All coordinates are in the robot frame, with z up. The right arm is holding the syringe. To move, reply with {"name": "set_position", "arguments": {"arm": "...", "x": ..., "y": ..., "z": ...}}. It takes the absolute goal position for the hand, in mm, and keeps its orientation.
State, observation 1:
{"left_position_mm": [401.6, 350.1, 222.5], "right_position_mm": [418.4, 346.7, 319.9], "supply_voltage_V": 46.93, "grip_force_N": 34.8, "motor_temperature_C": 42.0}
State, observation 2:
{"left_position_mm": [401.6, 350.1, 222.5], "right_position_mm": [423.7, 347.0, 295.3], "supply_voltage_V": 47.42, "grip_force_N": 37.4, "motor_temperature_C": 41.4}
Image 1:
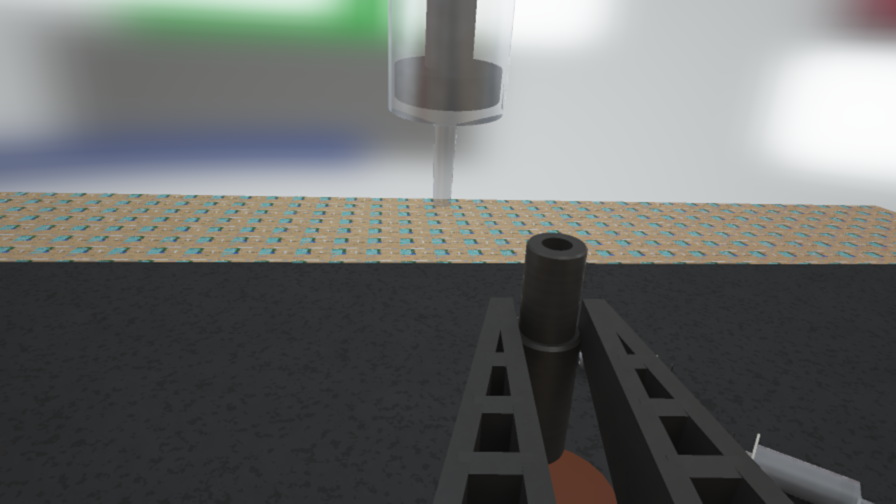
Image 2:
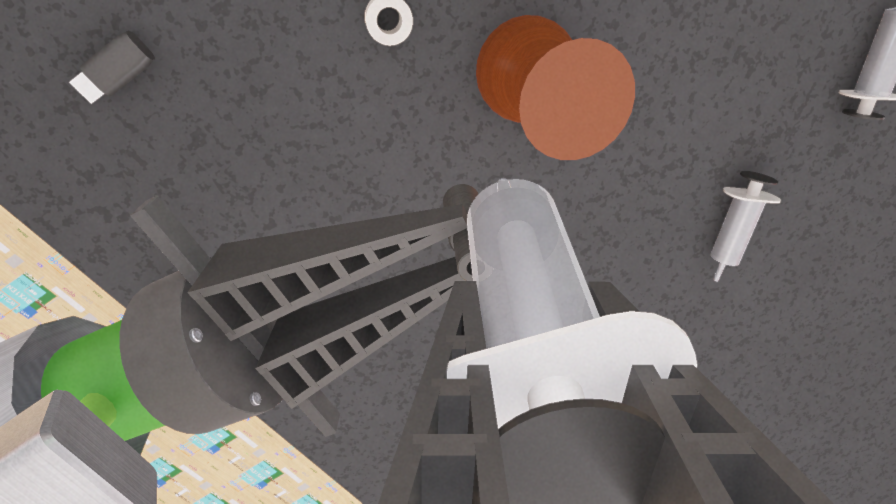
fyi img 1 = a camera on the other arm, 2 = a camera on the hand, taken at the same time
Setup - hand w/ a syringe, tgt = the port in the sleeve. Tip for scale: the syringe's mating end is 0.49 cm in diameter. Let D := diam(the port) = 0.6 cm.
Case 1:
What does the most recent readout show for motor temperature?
41.4 C
